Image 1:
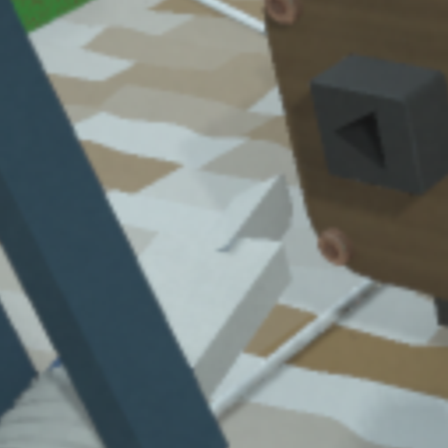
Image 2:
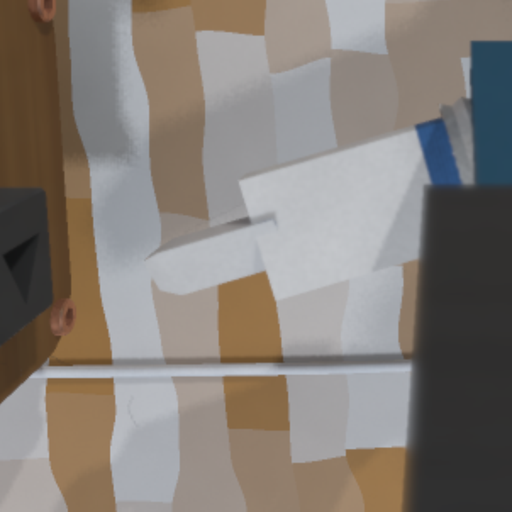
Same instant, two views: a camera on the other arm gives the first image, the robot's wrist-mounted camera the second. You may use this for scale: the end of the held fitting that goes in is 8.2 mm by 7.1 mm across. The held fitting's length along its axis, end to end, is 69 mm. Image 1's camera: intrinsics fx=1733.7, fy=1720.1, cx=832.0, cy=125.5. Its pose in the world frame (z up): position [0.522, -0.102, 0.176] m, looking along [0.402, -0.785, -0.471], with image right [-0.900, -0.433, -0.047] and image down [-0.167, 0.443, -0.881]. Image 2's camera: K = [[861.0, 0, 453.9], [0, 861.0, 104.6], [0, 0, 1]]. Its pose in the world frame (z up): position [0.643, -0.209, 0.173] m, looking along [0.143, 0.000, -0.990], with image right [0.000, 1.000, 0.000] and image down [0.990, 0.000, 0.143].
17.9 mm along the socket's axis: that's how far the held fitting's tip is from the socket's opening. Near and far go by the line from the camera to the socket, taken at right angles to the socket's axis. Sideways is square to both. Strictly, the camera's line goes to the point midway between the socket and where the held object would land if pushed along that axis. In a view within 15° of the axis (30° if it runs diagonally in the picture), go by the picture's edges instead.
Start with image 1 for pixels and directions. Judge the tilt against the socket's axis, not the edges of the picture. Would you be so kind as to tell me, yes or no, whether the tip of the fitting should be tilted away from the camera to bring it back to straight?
No
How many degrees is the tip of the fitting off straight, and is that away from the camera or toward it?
10°, away from the camera
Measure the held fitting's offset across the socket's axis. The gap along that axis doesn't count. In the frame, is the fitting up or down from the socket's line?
It's up from the line in the frame.
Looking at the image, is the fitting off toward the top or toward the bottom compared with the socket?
It's off toward the top of the image.
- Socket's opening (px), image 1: (364,138)
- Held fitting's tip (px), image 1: (277,188)
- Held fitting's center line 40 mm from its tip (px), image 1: (126,388)
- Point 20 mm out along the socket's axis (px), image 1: (268,205)
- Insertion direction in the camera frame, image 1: [0.43, -0.44, 0.78]
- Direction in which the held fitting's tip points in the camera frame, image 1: [0.17, -0.55, 0.82]
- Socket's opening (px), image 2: (23,264)
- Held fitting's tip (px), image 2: (152,267)
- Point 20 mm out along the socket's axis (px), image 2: (172,264)
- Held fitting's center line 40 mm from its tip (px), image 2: (442,182)
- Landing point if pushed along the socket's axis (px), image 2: (17,267)
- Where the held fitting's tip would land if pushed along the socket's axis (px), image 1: (363,129)
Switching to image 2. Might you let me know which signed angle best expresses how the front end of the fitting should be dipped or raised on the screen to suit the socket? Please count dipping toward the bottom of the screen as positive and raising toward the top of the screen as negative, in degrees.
-16°
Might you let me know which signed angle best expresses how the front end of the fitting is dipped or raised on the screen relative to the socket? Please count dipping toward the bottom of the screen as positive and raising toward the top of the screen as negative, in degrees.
+16°
